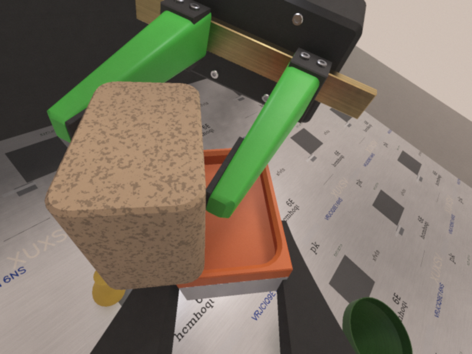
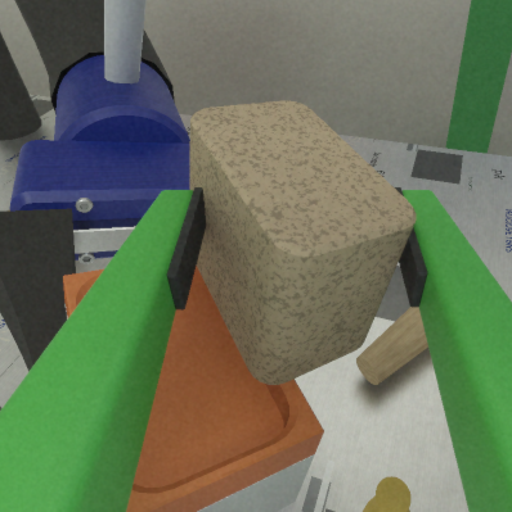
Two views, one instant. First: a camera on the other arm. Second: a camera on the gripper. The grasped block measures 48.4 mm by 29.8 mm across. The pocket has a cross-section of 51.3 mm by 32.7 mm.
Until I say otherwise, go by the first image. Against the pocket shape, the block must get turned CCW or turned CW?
CW
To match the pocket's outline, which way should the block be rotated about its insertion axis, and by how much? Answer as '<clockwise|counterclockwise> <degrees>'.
clockwise 1.6
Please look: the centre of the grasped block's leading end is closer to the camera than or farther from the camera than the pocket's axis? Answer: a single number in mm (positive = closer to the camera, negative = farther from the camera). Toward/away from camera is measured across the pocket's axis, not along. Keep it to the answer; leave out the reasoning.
2
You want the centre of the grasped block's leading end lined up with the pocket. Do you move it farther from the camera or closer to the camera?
Farther
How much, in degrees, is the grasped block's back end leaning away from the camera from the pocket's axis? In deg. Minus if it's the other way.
3.2
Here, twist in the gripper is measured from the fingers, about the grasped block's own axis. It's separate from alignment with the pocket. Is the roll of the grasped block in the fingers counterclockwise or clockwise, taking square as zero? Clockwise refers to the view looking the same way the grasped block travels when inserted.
Counterclockwise
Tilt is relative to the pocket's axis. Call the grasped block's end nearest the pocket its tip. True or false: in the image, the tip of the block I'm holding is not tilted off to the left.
False
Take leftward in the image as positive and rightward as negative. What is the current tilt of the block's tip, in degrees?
6.3°
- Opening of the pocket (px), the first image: (227, 200)
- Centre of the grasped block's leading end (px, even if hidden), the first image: (160, 218)
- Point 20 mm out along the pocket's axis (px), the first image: (226, 168)
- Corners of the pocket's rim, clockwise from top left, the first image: (186, 155), (258, 150), (281, 260), (184, 270)
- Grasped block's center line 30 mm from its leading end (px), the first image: (146, 157)
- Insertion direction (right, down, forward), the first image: [-0.01, 0.61, 0.79]
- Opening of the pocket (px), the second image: (181, 345)
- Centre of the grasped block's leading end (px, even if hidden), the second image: (272, 288)
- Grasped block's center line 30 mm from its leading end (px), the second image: (289, 195)
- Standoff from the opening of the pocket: 3 mm
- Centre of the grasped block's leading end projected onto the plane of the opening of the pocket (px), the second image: (270, 297)
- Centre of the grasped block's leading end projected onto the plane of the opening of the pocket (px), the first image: (162, 222)
